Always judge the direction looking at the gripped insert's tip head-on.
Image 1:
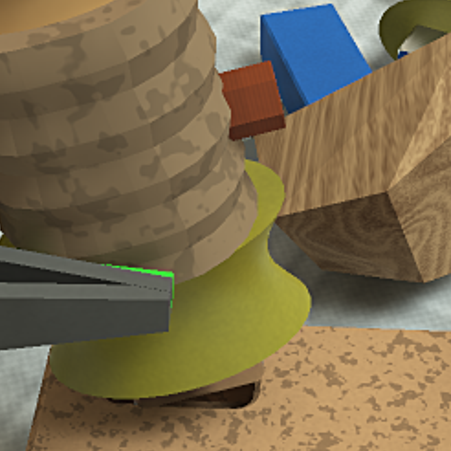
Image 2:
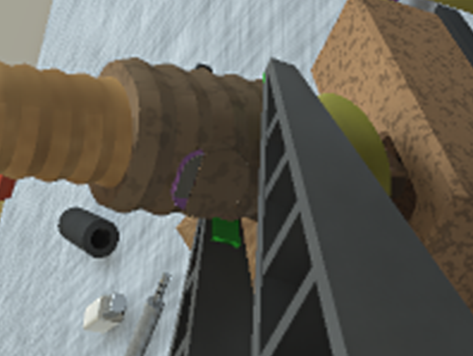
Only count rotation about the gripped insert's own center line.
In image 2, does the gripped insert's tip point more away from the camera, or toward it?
Away
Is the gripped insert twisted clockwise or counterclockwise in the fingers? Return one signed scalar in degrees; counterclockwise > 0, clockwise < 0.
-12
